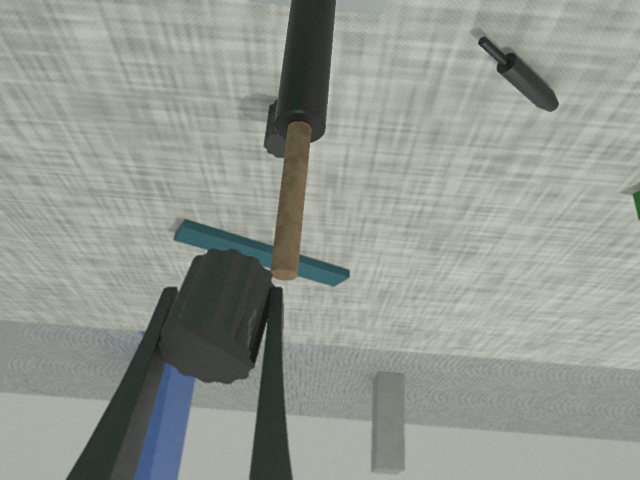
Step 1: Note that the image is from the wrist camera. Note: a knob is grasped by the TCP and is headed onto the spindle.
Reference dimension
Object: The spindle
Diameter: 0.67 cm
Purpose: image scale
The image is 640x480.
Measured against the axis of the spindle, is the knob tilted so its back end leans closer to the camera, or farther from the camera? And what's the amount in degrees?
Closer, 18°

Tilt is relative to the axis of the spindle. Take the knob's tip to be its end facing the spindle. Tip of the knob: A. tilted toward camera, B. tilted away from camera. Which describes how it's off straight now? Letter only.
B

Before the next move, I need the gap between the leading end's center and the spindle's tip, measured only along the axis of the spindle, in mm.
3.6 mm

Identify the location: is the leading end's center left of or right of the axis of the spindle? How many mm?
Left, 12.0 mm

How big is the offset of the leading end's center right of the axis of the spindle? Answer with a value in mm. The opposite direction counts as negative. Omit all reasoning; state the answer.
-12.0

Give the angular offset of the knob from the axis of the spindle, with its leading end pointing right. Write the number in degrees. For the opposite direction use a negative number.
7

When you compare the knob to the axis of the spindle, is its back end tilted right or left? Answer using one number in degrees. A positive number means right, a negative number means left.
-7

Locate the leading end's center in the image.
[232, 279]

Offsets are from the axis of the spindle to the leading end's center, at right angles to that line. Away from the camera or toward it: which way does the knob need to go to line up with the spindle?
away

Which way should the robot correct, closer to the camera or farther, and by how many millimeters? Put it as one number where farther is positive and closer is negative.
+1.8 mm

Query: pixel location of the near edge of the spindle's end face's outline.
[284, 269]

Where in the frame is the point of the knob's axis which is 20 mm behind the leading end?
[207, 349]

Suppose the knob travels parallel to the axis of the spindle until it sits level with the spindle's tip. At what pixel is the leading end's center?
[234, 265]
